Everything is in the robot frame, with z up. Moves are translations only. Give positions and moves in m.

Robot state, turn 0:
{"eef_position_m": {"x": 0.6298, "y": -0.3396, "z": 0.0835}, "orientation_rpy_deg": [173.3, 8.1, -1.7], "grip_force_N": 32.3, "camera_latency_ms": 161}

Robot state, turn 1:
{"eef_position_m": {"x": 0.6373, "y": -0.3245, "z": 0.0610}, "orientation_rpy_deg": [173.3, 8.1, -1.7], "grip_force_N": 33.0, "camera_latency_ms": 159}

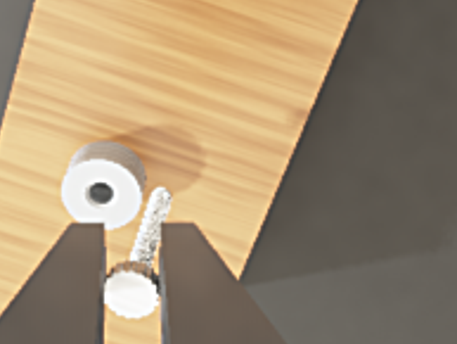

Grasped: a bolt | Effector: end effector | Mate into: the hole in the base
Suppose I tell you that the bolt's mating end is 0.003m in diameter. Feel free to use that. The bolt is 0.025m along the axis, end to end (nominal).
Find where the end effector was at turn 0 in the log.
{"x": 0.6298, "y": -0.3396, "z": 0.0835}
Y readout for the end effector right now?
-0.3245
